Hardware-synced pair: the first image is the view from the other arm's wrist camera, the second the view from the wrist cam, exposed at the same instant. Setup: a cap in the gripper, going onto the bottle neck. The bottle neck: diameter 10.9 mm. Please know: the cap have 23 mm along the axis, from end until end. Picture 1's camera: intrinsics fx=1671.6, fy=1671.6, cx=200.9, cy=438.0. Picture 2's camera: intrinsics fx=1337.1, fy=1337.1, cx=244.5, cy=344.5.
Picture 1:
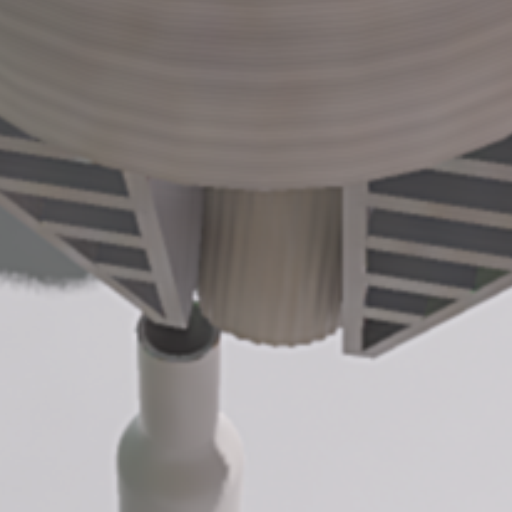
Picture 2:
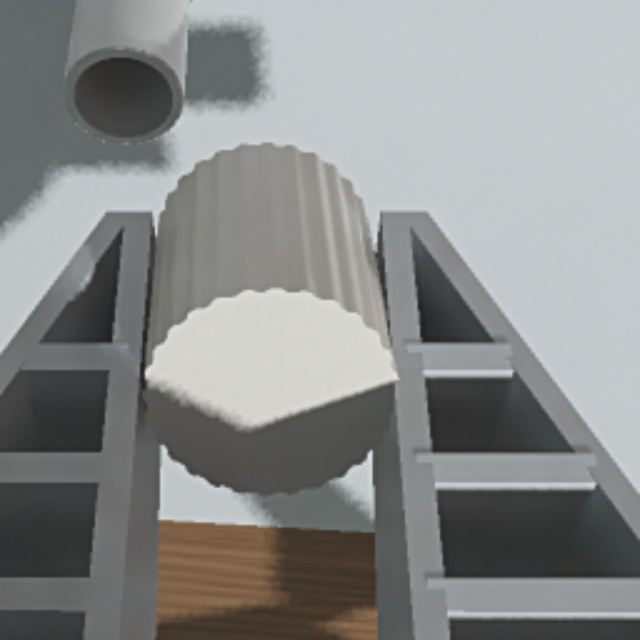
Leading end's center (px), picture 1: [273, 300]
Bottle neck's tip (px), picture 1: [178, 328]
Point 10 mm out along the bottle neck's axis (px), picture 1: [178, 275]
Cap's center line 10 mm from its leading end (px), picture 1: [282, 228]
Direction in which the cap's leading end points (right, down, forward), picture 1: [-0.08, 0.76, 0.65]
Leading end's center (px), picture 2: [263, 239]
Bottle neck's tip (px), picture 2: [123, 98]
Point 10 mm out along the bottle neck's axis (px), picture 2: [115, 171]
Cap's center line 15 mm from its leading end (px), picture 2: [267, 336]
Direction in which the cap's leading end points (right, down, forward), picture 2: [-0.01, -0.56, 0.83]
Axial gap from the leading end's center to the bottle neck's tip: 14 mm
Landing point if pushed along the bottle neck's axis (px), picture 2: [262, 137]
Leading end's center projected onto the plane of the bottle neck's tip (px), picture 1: [269, 373]

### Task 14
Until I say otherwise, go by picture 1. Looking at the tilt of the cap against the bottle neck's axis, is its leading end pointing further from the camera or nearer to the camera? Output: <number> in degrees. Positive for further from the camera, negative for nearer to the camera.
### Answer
-13

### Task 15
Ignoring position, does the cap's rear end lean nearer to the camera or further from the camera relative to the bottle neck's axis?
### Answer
Further

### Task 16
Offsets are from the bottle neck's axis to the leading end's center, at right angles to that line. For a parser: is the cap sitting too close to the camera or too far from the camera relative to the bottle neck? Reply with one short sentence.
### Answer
It is too close to the camera.

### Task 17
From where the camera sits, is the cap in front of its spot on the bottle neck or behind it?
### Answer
in front

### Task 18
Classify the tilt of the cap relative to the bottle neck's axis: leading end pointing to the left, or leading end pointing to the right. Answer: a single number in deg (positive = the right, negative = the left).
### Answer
-4

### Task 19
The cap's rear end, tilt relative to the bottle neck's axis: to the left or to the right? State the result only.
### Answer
Right
